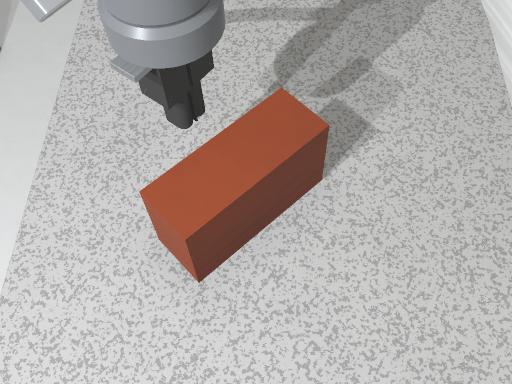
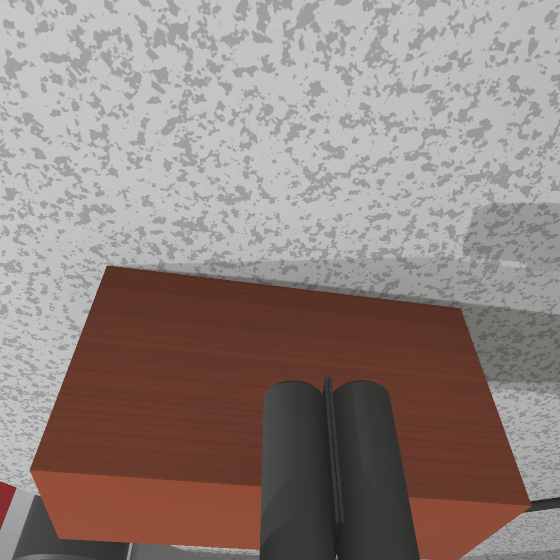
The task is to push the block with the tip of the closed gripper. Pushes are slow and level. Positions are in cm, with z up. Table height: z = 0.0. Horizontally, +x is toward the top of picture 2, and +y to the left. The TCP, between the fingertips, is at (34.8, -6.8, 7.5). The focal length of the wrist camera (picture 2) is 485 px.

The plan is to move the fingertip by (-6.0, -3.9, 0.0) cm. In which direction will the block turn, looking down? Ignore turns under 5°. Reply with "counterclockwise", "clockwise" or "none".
clockwise

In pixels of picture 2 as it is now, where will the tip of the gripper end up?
(432, 504)

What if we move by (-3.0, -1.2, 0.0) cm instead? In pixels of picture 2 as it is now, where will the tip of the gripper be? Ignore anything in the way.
(361, 463)

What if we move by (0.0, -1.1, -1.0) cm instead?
(367, 371)

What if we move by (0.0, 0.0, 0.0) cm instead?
(323, 405)

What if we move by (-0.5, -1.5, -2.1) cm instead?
(371, 350)

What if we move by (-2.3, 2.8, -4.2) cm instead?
(227, 331)

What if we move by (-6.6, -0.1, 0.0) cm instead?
(313, 512)

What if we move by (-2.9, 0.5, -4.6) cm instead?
(295, 334)

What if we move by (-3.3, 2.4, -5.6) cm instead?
(244, 319)
